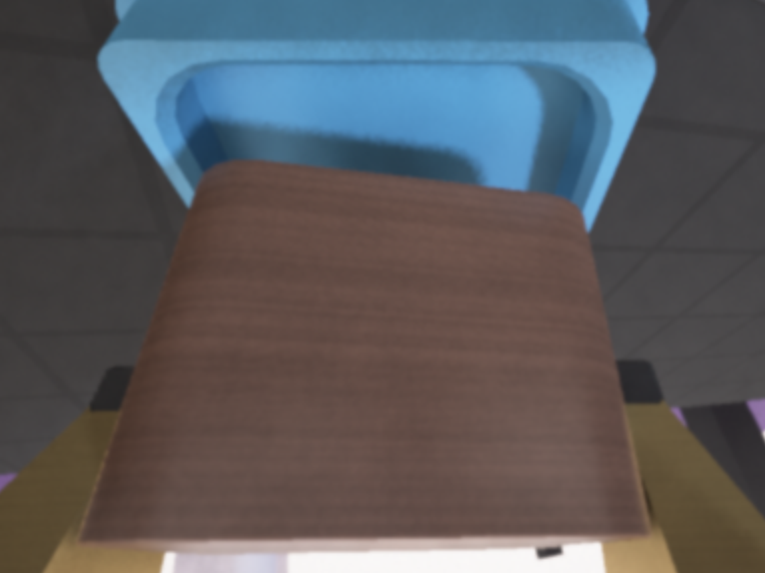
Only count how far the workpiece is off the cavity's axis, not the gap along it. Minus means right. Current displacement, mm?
0.9 mm
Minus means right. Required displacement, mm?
-0.9 mm
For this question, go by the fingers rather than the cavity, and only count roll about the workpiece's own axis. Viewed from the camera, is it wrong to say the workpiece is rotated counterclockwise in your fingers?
Yes
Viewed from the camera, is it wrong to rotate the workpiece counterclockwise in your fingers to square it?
No
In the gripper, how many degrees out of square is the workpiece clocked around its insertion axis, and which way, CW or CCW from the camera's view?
10° CW
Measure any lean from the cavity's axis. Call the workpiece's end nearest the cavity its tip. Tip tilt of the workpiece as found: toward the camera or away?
As found, the tip is tilted 2° toward the camera.
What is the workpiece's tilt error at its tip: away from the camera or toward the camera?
The tip is off by 2° toward the camera.
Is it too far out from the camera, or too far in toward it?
Too far out from the camera, 6.2 mm.
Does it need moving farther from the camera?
No.
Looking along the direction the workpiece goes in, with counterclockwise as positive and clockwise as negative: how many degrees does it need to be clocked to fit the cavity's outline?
10°
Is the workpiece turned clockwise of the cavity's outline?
Yes.
